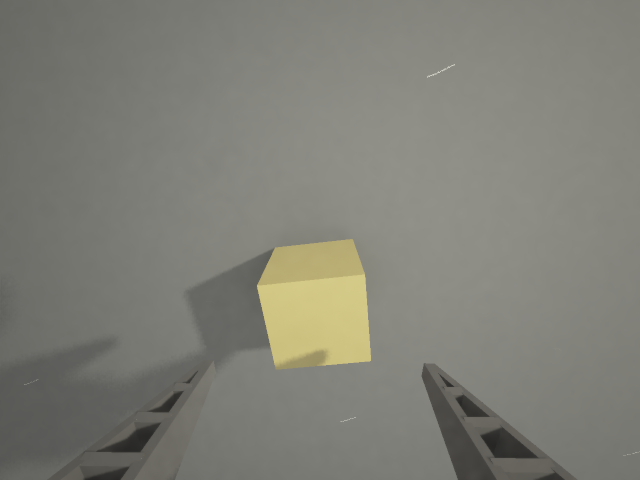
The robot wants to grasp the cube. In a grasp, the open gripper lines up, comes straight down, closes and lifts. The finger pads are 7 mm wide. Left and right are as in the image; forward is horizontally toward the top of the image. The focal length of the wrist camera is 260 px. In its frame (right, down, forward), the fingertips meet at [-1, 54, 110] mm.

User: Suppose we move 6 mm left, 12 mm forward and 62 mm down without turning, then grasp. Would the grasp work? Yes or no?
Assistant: Yes

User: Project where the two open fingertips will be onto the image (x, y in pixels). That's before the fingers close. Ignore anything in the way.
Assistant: [241, 275] and [380, 277]
